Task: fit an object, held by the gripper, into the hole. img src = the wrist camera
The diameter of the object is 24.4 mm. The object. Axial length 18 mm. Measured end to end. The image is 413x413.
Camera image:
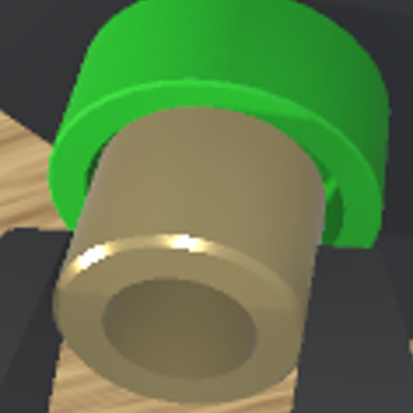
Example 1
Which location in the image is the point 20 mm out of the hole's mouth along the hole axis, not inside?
[182, 361]
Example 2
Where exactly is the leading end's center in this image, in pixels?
[211, 194]
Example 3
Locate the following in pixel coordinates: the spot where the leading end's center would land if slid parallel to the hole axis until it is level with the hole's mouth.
[213, 187]
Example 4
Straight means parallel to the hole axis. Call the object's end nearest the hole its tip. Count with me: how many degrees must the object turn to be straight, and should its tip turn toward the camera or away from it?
3.9 degrees, toward the camera.
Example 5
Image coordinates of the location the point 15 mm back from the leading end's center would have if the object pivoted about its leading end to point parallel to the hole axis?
[186, 309]
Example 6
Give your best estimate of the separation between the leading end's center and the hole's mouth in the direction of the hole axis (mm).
1.0 mm
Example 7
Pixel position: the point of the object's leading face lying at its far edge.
[195, 268]
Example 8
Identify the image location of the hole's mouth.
[215, 204]
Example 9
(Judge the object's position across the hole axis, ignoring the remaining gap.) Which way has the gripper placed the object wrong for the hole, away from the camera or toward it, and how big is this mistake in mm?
Toward the camera, 2.8 mm.
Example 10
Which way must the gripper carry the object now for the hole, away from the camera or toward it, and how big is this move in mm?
Away from the camera, 2.8 mm.
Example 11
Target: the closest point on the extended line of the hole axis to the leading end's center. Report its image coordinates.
[213, 211]
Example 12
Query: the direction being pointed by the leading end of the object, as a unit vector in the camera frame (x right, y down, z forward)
[0.05, -0.63, 0.77]
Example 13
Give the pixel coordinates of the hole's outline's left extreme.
[85, 179]
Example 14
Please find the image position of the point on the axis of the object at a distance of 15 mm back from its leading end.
[186, 302]
